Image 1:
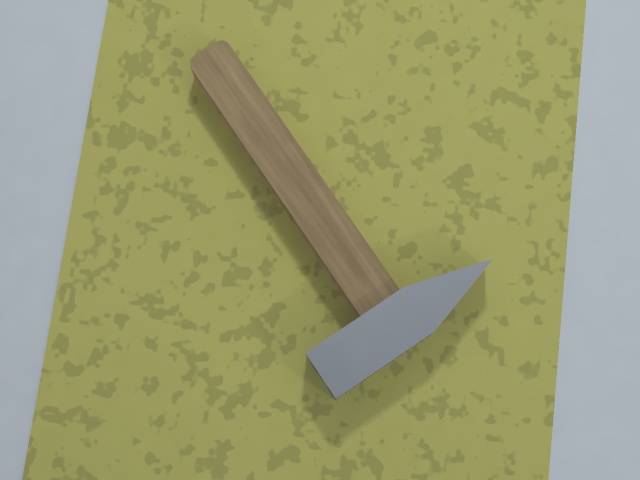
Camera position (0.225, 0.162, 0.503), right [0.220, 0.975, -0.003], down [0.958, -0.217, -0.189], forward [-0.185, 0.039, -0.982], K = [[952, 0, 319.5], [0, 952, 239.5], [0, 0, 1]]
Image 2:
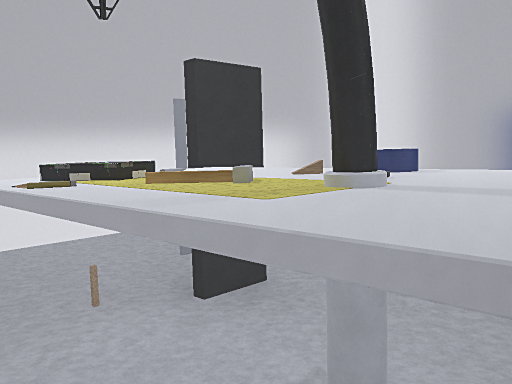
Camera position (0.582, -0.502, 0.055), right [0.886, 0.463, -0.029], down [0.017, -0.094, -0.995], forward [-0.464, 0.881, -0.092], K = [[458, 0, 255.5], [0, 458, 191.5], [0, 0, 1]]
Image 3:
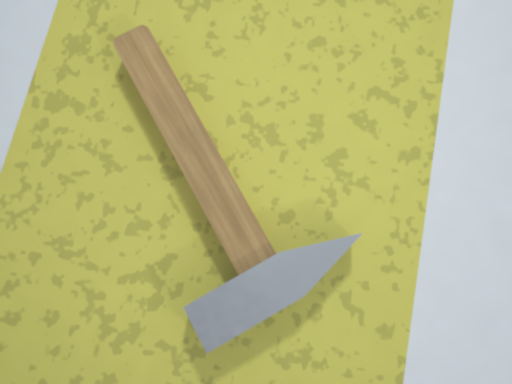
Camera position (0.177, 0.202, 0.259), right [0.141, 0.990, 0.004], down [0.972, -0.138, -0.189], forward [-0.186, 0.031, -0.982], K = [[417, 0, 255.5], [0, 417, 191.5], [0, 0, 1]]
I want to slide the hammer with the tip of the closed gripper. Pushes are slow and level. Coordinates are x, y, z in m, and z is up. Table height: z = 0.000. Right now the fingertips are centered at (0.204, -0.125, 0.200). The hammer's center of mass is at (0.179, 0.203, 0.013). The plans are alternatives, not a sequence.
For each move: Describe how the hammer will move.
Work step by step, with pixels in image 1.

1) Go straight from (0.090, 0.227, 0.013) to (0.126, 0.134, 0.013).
Center of mass: (379, 315)
Path: (385, 144) to (227, 247)
Looking along the push, its line passes 0.074 m right of the center of mass.
Pushing on the right turns it counterclockwise.
Answer: It slides, and turns counterclockwise by about 40° (seen from above).

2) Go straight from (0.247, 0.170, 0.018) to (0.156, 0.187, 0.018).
Center of mass: (379, 315)
Path: (347, 463) to (339, 278)
Looking along the push, its line passes 0.020 m left of the center of mass.
Pushing on the left turns it clockwise.
Answer: It slides, and turns clockwise by about 45° (seen from above).
